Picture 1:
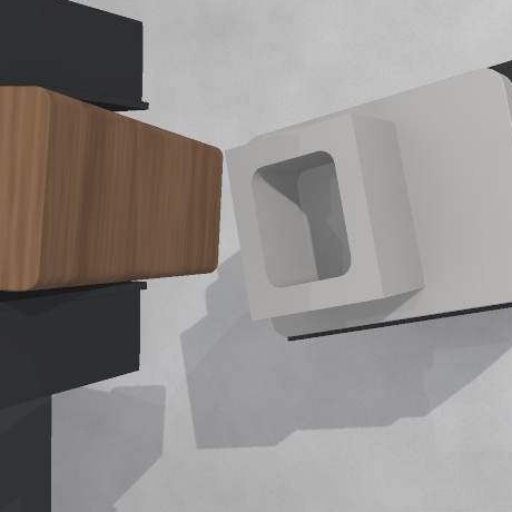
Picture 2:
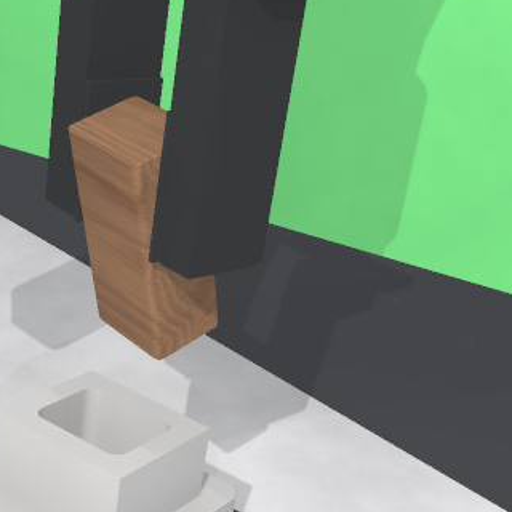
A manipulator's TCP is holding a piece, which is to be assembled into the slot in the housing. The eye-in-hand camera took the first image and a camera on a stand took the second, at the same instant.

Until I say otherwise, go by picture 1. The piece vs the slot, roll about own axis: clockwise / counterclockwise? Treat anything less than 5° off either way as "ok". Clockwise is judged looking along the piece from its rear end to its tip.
Clockwise
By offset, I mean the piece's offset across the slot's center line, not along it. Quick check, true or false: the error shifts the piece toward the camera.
False
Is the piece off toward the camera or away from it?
away
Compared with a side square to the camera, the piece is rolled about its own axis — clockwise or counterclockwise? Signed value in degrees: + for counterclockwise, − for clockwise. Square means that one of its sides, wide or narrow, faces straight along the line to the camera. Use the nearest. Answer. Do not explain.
5
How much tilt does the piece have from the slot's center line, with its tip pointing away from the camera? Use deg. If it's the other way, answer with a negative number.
19
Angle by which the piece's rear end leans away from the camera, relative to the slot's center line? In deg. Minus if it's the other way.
-19
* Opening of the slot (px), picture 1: [299, 220]
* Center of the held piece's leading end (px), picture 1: [172, 208]
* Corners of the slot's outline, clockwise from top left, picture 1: [249, 170], [331, 147], [354, 273], [268, 290]
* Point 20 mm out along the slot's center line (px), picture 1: [240, 223]
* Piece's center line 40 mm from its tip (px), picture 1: [38, 194]
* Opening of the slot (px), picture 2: [104, 419]
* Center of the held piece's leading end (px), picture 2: [157, 320]
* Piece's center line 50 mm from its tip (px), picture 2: [136, 142]
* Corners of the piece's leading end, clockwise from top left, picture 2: [96, 316], [157, 281], [221, 324], [158, 362]
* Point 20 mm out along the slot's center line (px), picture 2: [112, 349]
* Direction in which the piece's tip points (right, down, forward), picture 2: [0.10, 0.77, 0.64]
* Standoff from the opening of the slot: 27 mm
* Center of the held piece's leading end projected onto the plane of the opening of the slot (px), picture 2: [145, 414]
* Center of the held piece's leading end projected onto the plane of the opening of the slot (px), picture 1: [259, 207]
